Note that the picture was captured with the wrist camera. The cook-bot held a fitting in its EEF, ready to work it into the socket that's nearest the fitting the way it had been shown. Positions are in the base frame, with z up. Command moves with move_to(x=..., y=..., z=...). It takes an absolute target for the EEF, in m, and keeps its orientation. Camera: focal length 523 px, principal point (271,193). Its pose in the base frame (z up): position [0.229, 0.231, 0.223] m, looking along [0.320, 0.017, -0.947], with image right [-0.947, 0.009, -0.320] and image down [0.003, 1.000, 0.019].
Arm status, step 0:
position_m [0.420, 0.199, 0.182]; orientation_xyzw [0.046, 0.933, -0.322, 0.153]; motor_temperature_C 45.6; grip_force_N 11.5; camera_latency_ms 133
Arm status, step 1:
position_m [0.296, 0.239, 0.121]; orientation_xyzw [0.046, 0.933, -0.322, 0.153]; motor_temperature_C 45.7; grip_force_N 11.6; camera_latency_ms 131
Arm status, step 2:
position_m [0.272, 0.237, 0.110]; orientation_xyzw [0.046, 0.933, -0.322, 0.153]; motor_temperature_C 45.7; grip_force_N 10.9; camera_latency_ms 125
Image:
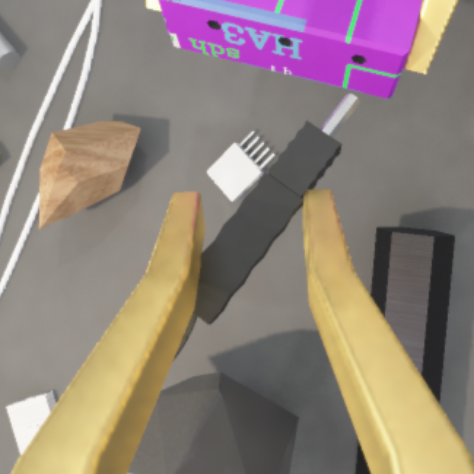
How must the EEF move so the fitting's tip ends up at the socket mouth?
move_to(x=0.272, y=0.226, z=0.103)
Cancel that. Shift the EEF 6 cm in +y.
move_to(x=0.272, y=0.297, z=0.110)
